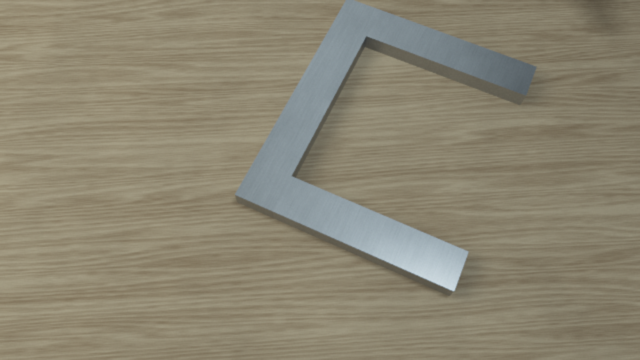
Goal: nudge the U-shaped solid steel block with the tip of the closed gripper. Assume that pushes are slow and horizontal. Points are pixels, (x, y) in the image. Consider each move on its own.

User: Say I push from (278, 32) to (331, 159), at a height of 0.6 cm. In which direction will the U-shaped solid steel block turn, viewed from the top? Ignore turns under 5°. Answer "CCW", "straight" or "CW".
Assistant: CCW

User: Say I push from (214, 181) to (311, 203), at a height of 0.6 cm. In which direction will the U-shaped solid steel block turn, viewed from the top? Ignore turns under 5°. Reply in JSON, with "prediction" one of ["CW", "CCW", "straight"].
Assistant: {"prediction": "CCW"}

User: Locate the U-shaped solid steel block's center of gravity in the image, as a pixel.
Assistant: (369, 122)

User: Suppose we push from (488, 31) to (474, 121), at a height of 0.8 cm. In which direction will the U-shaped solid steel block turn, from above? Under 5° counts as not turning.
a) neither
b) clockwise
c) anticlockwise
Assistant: b

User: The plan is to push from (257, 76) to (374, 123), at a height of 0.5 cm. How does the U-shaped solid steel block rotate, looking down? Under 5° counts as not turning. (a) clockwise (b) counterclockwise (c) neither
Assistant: c

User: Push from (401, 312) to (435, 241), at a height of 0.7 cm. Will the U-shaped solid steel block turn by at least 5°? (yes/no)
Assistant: yes
